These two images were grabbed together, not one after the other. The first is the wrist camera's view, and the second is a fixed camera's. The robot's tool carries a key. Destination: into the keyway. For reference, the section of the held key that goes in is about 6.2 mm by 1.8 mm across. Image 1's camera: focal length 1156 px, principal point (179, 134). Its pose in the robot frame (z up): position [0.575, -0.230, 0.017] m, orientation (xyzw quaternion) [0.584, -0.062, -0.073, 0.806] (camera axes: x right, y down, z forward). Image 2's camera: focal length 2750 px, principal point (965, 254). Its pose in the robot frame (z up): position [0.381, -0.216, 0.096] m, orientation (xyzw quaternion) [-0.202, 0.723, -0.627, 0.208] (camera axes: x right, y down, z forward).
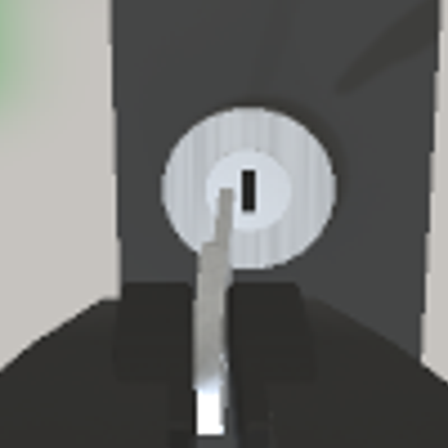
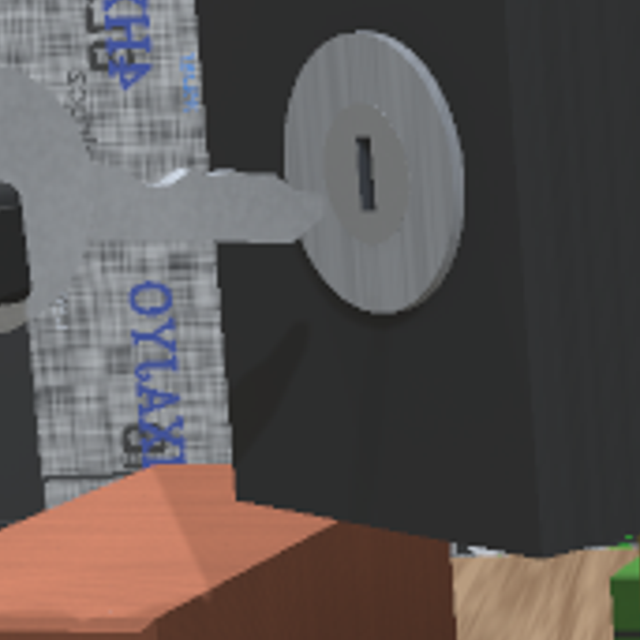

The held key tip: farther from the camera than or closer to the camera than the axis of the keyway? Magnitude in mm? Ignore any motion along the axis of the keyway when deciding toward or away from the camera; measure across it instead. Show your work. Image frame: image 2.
Image 2: leading end at (316, 204), keyway at (366, 173)
Image 1: leading end at (227, 197), keyway at (248, 190)
Let g be the gap along the axis, d the offset away from image 2's camera, and s the offset downward in image 2
s ≈ 2.1 mm
In image 2 it looks 4.3 mm out along the axis: 0.81 g + 0.58 d = 4.3
In image 1 it looks -2.9 mm across the axis (right is positive): 1.0 d - 0.09 s = -2.9
Solving: g = 7.2 mm, d = -2.7 mm
Final answer: 2.7 mm closer
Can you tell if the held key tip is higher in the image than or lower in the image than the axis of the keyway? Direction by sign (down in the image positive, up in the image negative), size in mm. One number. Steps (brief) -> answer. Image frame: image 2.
Leading end at (316, 204), keyway at (366, 173)
Gap along the axis ≈ 7.2 mm
Pushed straight in, it lands at (388, 195)
Its miss has a component of 24.2 px down in the image
Scale that way ≈ 11.71 px/mm
Offset = 24.2 / 11.71 = 2.1 mm
Final answer: 2.1
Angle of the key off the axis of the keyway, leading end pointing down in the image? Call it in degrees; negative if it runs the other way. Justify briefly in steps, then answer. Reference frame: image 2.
Leading end at (316, 204)
20 mm back along its center line: (106, 201)
If it were straight, that would be at (101, 233)
The difference has a component of 31.2 px up in the image
At about 12.88 px/mm, that's 31.2 / 12.88 = 2.4 mm
Its tail end leans asin(2.4 / 20) = 7° that way, so its leading end points down in the image
Final answer: 7
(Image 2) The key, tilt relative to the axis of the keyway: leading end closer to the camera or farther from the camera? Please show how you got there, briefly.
If it were straight, the key would be seen about 56° from end-on
It's seen about 53° from end-on
Its tail end leans 56 - 53 = 3° closer to the camera, so its leading end points farther from the camera
Final answer: Farther
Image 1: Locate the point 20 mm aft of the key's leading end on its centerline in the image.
(219, 277)
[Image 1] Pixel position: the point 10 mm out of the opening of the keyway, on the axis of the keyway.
(249, 217)
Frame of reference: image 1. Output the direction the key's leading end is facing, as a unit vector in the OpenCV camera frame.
[0.09, -0.43, 0.90]
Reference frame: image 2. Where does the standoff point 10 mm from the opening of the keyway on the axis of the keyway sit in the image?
(266, 186)
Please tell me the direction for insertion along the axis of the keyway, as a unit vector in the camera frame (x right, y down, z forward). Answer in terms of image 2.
[0.67, -0.13, 0.74]
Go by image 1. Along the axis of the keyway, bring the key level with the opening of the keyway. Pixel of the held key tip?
(227, 179)
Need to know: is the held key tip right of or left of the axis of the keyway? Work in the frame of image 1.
Left
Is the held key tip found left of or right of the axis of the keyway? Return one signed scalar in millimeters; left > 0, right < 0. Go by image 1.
2.9
